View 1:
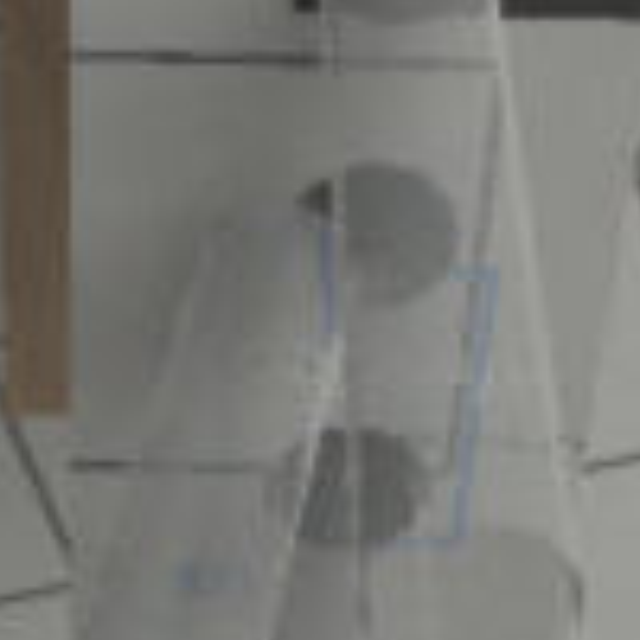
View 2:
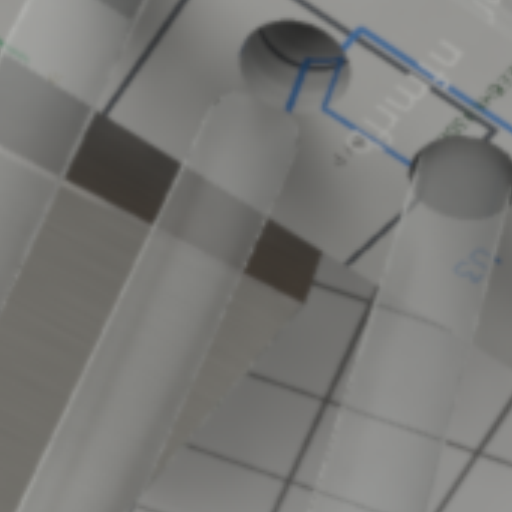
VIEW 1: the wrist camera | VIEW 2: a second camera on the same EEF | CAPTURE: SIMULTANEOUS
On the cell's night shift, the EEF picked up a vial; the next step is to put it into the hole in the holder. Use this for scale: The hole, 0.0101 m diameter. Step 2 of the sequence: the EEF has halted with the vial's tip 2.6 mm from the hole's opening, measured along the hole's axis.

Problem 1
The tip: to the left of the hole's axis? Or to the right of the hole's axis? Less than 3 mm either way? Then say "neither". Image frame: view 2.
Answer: neither
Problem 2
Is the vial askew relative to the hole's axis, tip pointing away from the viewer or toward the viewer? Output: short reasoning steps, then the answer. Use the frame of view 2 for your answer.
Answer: If it were straight, the vial would be seen about 44° from end-on
It's seen about 55° from end-on
Its tail end leans 55 - 44 = 11° away from the viewer, so its tip points toward the viewer
=> Toward
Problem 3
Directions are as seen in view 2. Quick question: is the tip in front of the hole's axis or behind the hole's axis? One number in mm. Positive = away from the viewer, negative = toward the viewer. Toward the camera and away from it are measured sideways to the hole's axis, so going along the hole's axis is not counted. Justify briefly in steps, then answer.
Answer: View 2: tip at (256, 122), hole at (294, 68)
View 1: tip at (281, 263), hole at (371, 238)
Let g be the gap along the axis, d the offset away from view 2's camera, and s the offset to the right in view 2
s ≈ -1.4 mm
In view 2 it looks 5.4 mm out along the axis: 0.67 g + 0.75 d + 0.01 s = 5.4
In view 1 it looks -5.1 mm across the axis (right is positive): -0.99 d + 0.12 s = -5.1
Solving: g = 2.5 mm, d = 5.0 mm
=> 5.0
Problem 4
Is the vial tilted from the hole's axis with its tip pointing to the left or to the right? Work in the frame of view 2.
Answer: Right
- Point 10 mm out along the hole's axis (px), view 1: (380, 349)
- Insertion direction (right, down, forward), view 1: [0.00, -0.74, 0.67]
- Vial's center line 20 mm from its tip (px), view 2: (172, 303)
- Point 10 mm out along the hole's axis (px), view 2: (264, 146)
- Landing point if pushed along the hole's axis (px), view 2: (264, 103)
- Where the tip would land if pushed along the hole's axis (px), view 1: (280, 236)
